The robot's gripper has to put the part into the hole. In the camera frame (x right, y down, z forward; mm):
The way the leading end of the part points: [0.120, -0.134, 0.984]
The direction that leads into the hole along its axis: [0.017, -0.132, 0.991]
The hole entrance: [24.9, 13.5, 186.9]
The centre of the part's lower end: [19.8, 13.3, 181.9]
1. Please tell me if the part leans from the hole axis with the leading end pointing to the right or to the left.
right

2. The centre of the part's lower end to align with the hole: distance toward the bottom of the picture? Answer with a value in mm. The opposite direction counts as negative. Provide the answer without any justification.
0.8

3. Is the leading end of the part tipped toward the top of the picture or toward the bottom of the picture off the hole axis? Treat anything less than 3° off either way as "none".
none

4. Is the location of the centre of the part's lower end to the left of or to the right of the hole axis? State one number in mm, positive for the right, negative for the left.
-5.0
